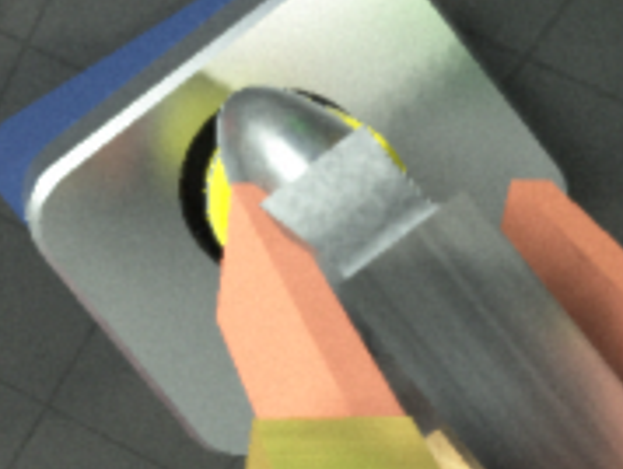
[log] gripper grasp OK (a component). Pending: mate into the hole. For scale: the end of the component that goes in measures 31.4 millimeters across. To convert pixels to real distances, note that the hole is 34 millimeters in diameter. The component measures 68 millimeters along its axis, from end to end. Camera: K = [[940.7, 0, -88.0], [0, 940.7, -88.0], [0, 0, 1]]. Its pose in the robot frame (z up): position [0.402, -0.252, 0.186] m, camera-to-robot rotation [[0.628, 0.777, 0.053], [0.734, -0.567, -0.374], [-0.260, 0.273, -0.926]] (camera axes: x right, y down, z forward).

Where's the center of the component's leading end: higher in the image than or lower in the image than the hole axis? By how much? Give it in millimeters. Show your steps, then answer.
Tip at (282, 179), hole at (279, 186)
Gap along the axis ≈ 2.0 mm
Pushed straight in, it lands at (278, 175)
Its miss has a component of 11.7 px toward the top of the picture
Scale that way ≈ 5.46 px/mm
Offset = 11.7 / 5.46 = 2.1 mm
Answer: 2.1 mm higher
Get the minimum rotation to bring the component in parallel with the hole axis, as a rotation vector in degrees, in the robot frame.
[0, 0, 0]
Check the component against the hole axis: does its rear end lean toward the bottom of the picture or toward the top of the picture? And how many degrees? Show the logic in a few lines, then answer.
Tip at (282, 179)
50 mm back along its center line: (440, 320)
If it were straight, that would be at (439, 322)
The difference has a component of 1.8 px toward the top of the picture
At about 7.82 px/mm, that's 1.8 / 7.82 = 0.2 mm
Its rear end leans asin(0.2 / 50) = 0° that way
Answer: 0°
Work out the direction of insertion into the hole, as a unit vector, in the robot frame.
[0.00, -0.33, -0.94]
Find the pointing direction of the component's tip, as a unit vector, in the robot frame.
[0.00, -0.33, -0.94]
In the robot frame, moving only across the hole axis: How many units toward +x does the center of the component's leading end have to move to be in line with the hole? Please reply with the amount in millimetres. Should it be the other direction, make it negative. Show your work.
Move to the right ≈ 0.2 mm, along [0.63, 0.74, -0.26]
Move toward the bottom of the picture ≈ 2.1 mm, along [0.78, -0.59, 0.21]
x: 0.2 × 0.63 + 2.1 × 0.78 = 1.8 mm
Answer: 1.8
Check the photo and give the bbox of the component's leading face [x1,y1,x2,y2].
[217, 114, 348, 242]
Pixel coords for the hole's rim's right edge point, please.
(374, 187)
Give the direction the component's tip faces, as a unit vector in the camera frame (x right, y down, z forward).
[0.00, -0.07, 1.00]
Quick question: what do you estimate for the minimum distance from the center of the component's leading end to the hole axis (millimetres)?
2.2
